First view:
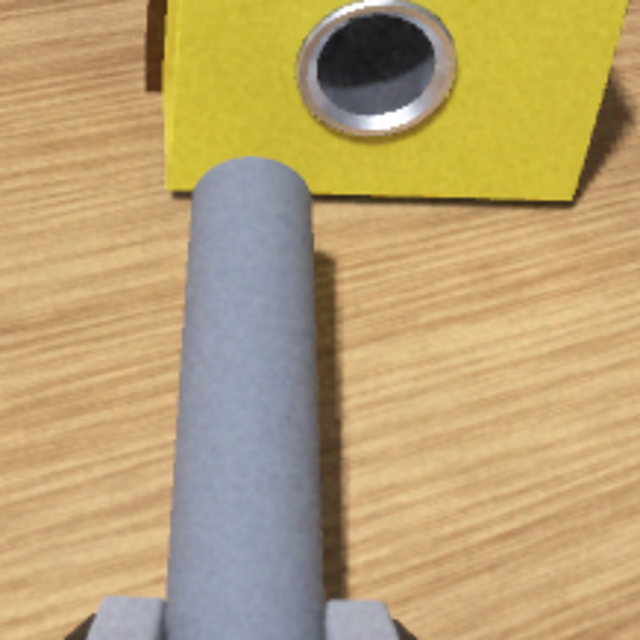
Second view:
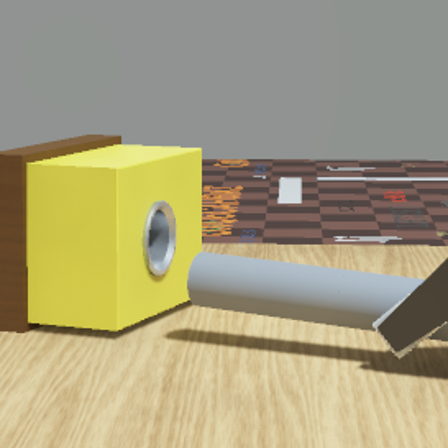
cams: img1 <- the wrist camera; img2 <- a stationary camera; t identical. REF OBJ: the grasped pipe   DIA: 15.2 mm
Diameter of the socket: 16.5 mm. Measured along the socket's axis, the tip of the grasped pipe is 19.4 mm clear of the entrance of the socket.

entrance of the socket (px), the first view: (377, 72)
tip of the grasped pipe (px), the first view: (251, 204)
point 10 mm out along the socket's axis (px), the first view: (388, 114)
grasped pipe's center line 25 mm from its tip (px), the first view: (249, 350)
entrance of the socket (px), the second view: (162, 238)
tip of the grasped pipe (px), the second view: (199, 278)
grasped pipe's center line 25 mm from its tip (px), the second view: (281, 289)
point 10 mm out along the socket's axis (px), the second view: (193, 240)
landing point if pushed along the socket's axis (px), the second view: (136, 273)
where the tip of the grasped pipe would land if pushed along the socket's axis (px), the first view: (241, 114)
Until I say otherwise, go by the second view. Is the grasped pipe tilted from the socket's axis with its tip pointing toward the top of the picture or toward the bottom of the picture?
up
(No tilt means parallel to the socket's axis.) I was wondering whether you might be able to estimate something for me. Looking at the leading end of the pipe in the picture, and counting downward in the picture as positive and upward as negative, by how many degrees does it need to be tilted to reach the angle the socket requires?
+3°
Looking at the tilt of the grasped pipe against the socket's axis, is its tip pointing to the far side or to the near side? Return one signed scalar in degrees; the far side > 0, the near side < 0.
+4
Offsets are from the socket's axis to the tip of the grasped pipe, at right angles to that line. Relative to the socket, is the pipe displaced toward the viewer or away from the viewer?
Toward the viewer
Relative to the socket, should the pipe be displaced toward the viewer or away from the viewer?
Away from the viewer
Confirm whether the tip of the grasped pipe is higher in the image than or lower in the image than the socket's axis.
lower
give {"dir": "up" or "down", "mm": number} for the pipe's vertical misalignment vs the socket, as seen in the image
{"dir": "down", "mm": 11}
